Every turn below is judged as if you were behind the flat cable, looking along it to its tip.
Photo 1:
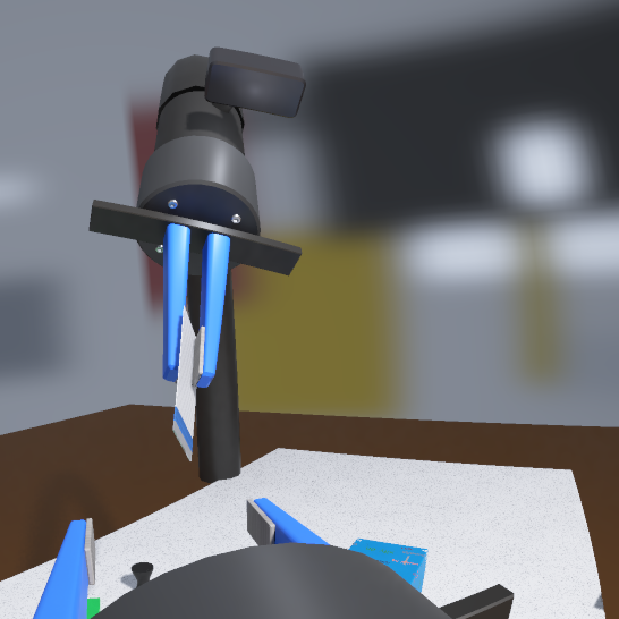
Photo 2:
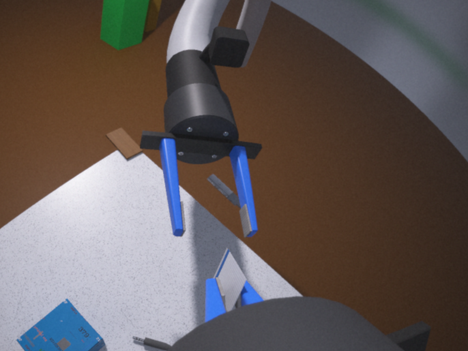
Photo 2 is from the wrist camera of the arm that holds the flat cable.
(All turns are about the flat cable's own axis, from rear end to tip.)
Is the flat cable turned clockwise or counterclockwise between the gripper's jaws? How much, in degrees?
clockwise, 28°
